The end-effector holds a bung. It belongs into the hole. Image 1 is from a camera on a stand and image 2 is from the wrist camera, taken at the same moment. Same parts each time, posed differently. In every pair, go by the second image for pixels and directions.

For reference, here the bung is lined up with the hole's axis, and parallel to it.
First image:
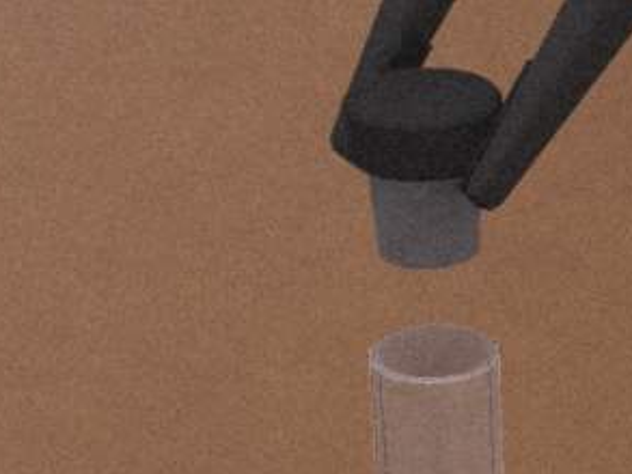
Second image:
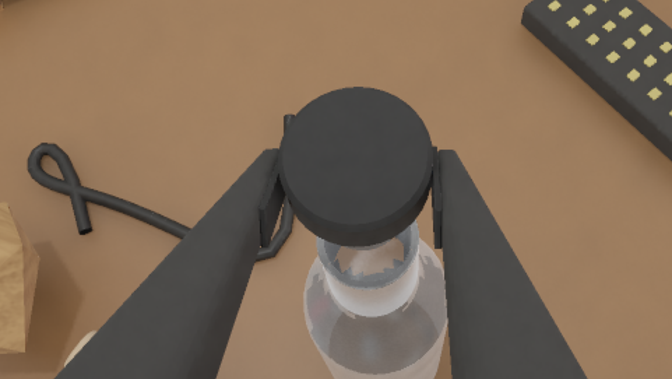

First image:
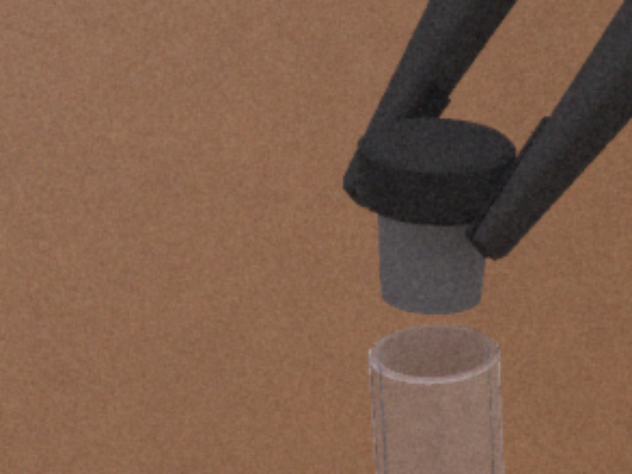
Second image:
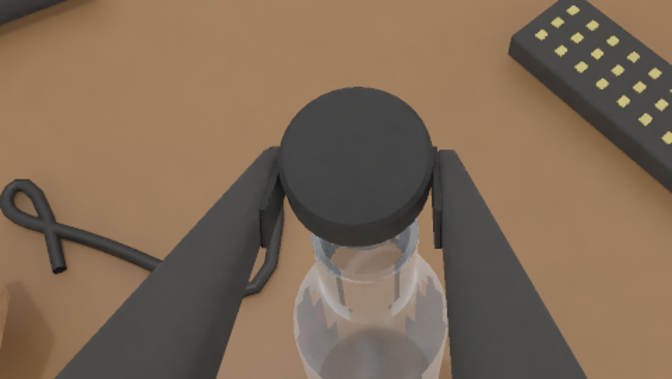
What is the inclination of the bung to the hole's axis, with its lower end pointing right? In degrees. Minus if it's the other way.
1
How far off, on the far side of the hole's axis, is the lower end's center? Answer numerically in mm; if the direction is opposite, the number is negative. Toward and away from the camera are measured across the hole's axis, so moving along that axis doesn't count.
0.0
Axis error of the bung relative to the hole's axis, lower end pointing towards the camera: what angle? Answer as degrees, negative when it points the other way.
-5
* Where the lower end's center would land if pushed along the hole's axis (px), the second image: (364, 229)
